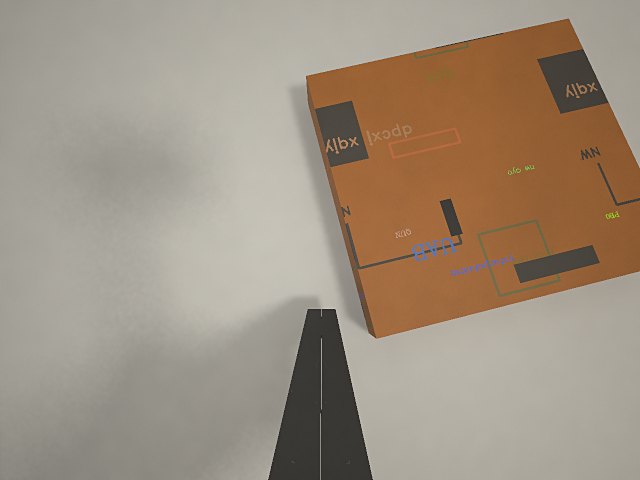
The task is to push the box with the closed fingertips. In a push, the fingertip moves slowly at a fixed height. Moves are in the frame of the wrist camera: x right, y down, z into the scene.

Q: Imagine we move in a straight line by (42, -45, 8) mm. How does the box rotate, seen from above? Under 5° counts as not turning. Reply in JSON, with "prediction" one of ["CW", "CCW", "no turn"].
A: {"prediction": "no turn"}

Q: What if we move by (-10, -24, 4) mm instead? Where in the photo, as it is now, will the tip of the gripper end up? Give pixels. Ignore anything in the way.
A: (303, 270)

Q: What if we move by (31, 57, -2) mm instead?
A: (378, 420)

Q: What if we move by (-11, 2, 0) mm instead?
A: (301, 319)
